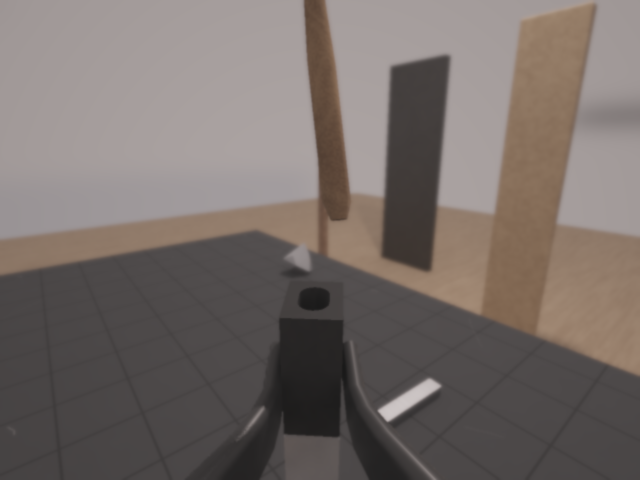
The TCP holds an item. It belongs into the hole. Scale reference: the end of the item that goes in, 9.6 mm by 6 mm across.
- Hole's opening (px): (314, 298)
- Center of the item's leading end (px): (339, 219)
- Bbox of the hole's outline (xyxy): [297, 287, 330, 310]
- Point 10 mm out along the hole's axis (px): (314, 261)
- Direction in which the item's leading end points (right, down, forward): [0.11, 0.99, -0.03]
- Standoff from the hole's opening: 20.8 mm
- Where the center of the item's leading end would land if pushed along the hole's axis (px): (337, 300)

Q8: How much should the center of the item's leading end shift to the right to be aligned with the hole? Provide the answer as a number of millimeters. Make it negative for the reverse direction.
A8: -5.7

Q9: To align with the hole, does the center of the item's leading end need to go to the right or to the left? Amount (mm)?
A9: 5.7 mm left

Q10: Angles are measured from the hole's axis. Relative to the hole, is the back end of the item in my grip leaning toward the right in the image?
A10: No

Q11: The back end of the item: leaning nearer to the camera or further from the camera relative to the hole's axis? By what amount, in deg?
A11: 22° further

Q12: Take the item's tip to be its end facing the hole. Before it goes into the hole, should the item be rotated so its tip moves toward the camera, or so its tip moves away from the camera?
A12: It should be rotated so its tip moves away from the camera.

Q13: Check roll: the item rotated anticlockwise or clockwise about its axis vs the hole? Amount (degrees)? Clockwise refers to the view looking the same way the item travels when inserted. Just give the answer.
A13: 10° clockwise

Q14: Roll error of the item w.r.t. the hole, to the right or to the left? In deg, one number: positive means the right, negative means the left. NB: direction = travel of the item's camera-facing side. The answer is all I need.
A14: -10
